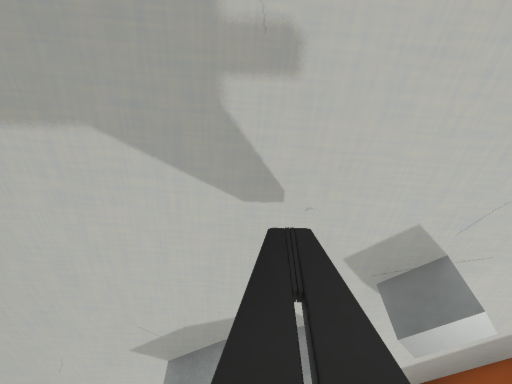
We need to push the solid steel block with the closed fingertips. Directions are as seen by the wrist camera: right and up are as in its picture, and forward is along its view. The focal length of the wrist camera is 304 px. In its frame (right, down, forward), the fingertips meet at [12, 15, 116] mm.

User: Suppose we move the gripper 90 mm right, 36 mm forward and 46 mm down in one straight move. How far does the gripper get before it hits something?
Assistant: About 61 mm

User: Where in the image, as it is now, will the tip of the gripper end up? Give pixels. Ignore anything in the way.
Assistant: [460, 314]

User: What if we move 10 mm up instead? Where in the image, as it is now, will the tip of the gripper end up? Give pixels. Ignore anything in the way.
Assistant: [288, 205]

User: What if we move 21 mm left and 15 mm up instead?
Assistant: [233, 194]
